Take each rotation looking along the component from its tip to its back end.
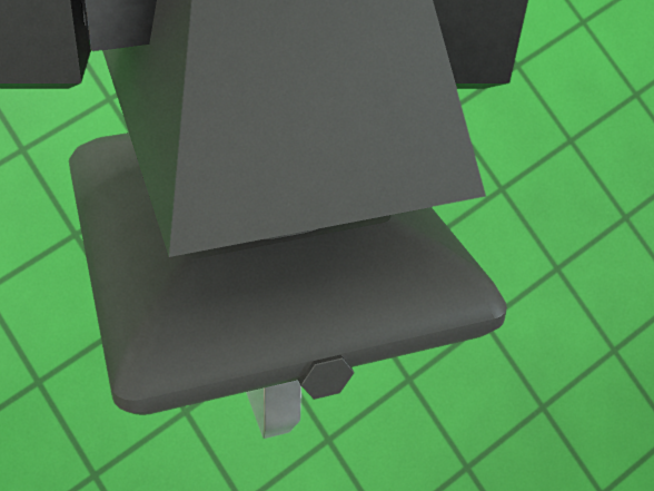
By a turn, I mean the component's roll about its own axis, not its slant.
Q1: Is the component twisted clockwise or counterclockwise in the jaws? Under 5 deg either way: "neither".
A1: clockwise
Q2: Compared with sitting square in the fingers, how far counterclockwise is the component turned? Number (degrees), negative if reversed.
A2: -16
